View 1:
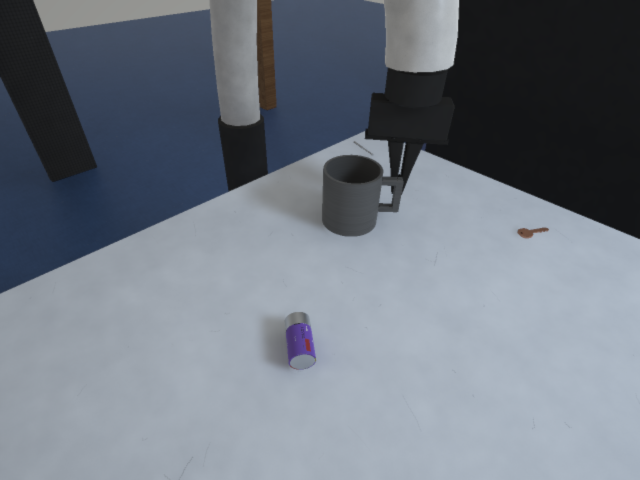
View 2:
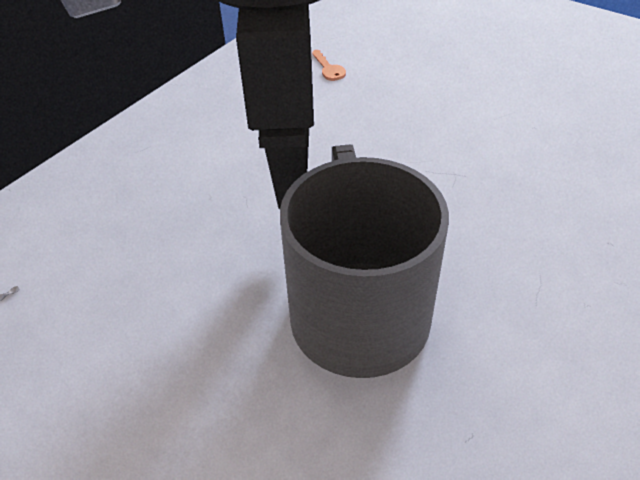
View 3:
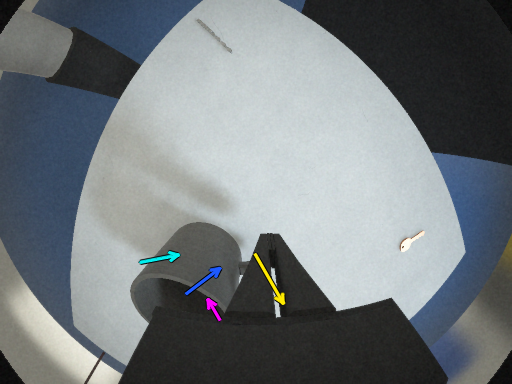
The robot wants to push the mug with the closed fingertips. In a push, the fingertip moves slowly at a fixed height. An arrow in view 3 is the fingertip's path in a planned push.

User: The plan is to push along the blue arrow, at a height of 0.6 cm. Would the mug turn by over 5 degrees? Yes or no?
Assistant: Yes
